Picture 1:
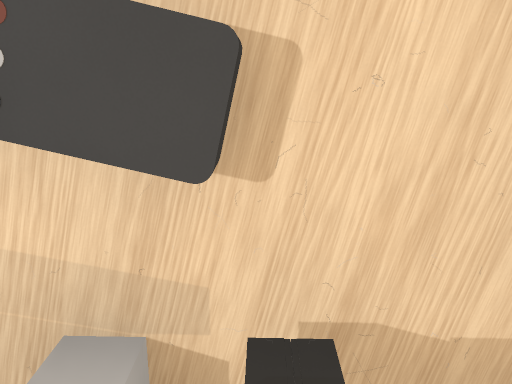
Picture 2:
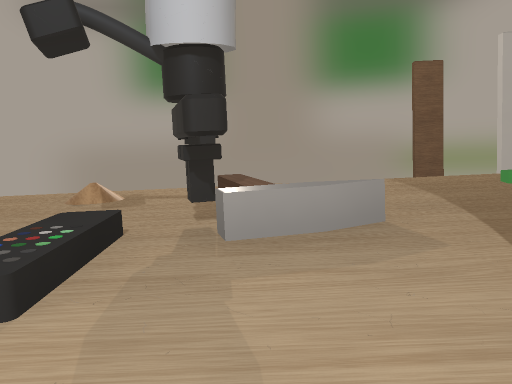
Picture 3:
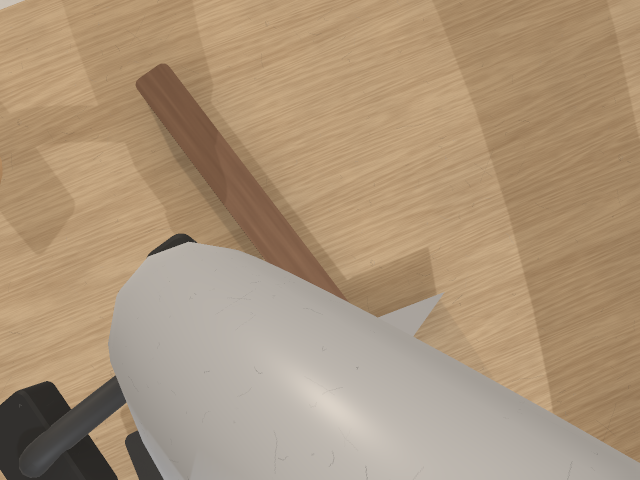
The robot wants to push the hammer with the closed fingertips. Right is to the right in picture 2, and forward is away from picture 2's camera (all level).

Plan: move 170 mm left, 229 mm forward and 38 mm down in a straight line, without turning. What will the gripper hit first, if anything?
The table
